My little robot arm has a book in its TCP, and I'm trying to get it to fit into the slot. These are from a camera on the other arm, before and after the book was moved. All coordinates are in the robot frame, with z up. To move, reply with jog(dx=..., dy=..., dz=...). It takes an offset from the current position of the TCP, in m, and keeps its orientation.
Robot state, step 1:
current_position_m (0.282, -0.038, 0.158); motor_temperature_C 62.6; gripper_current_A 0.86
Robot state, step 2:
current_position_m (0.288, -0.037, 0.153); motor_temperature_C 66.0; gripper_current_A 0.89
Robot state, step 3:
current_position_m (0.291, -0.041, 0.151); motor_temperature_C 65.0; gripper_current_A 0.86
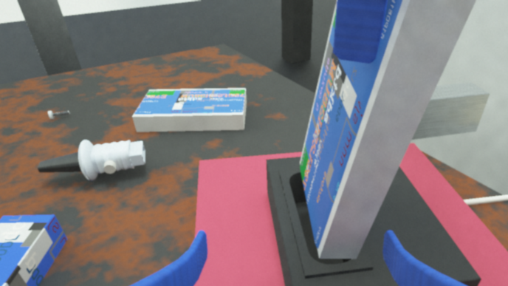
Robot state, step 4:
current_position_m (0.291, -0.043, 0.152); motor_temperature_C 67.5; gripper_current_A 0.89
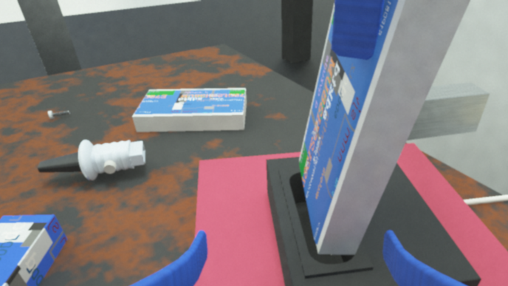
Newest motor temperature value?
67.5 C
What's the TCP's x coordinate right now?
0.291 m
